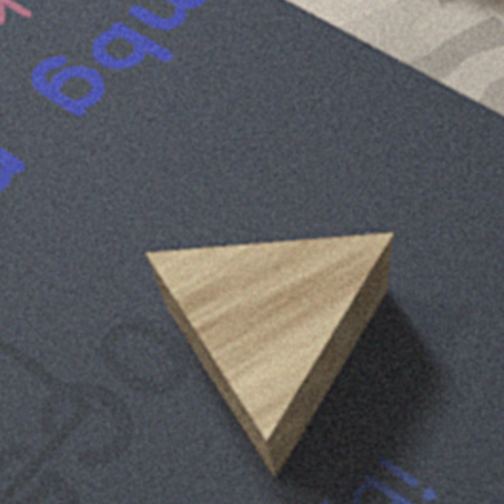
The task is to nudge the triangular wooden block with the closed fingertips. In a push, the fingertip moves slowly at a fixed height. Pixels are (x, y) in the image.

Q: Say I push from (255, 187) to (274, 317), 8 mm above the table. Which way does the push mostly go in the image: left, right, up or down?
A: down

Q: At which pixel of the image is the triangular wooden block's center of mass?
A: (273, 330)

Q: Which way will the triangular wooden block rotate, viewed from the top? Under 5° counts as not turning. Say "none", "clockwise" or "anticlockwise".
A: none
